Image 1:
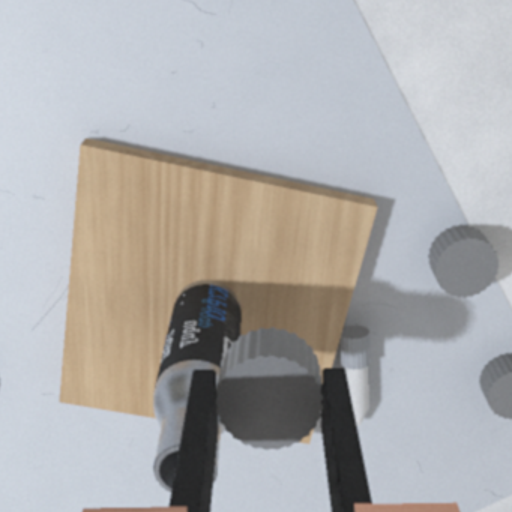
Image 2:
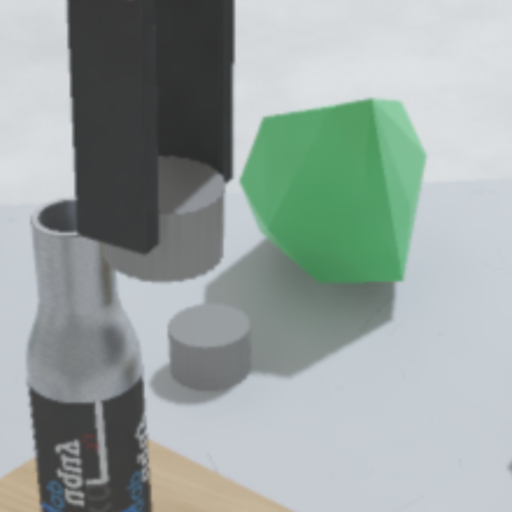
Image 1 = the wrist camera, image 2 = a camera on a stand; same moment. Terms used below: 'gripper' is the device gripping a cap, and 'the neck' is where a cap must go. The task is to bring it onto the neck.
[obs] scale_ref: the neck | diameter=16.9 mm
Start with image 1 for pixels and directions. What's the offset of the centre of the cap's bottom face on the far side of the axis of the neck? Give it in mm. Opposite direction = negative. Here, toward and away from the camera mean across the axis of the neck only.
-38
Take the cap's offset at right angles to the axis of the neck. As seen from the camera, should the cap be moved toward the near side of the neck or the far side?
far
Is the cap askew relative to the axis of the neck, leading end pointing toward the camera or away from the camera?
away
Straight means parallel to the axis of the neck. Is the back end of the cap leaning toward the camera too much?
Yes
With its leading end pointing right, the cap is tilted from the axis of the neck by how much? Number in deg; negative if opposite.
1.8
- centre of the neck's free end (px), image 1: (185, 471)
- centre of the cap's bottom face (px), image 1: (270, 373)
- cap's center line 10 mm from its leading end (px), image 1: (269, 394)
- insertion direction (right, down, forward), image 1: [-0.02, -0.52, 0.85]
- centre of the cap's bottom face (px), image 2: (163, 252)
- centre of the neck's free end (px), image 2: (71, 215)
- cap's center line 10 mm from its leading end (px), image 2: (163, 204)
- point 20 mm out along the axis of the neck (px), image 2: (63, 127)
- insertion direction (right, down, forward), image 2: [0.05, 0.80, 0.60]
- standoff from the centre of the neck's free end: 12 mm
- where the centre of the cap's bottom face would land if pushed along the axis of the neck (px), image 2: (166, 308)
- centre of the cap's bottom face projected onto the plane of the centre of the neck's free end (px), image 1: (269, 348)
